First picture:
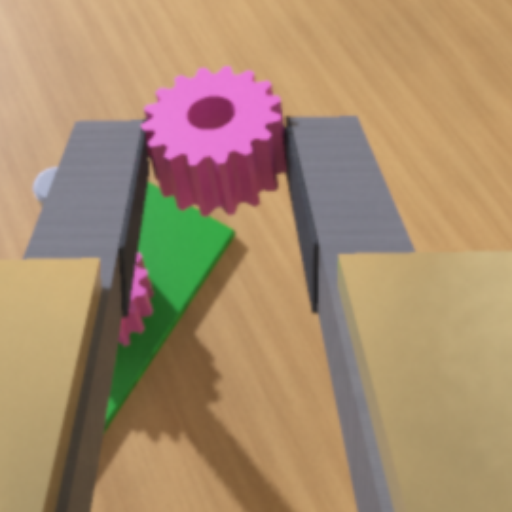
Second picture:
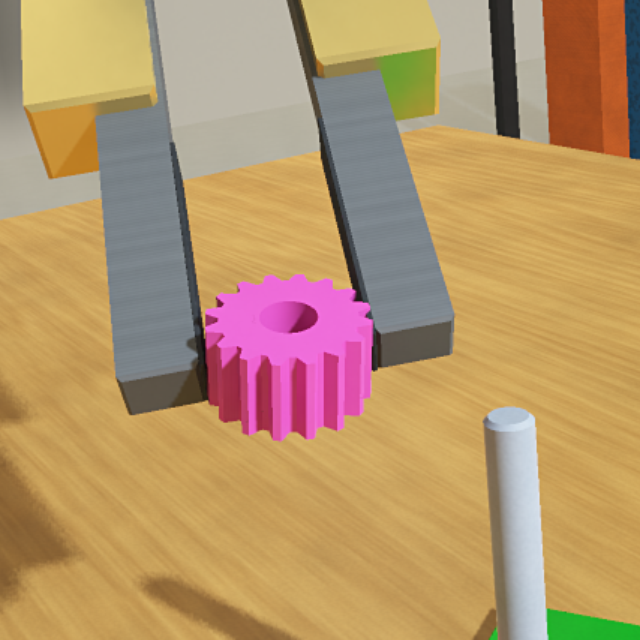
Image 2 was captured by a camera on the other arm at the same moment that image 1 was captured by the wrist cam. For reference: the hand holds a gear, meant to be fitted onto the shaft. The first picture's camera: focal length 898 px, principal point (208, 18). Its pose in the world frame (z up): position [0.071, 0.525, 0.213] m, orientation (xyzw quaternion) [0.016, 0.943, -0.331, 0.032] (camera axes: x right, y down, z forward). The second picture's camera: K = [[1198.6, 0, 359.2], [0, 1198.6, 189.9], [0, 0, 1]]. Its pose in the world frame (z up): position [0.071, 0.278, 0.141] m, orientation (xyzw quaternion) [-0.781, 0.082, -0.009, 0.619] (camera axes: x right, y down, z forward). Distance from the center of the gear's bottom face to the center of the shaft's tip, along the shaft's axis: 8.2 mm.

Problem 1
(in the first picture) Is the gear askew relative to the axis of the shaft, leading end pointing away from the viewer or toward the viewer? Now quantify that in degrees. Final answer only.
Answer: toward, 14°
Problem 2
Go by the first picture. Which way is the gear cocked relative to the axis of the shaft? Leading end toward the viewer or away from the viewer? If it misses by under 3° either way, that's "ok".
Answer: toward
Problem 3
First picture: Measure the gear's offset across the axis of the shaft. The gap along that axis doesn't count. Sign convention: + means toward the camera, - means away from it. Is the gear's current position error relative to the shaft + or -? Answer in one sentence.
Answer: The error is +.
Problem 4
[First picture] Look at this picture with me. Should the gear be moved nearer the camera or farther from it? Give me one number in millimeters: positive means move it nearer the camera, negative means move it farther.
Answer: -11 mm
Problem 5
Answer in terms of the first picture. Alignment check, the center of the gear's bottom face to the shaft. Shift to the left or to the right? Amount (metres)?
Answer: left, 0.031 m
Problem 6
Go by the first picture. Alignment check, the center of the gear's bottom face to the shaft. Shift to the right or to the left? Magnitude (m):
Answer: left, 0.031 m
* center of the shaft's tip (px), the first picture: (52, 183)
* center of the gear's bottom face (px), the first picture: (221, 164)
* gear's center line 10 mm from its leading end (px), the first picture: (213, 124)
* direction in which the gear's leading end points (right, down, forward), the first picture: [0.14, 0.79, 0.60]
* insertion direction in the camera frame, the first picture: [0.07, 0.62, 0.78]
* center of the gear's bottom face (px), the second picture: (289, 389)
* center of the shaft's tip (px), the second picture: (508, 415)
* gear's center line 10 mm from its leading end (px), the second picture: (288, 332)
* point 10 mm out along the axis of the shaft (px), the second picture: (504, 353)
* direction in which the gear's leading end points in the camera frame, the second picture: [-0.02, 0.89, 0.45]
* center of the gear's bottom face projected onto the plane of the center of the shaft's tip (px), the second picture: (294, 440)
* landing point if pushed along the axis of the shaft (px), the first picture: (223, 185)
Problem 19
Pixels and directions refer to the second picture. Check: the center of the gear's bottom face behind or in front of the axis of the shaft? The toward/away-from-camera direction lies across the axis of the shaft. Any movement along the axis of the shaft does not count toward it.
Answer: in front
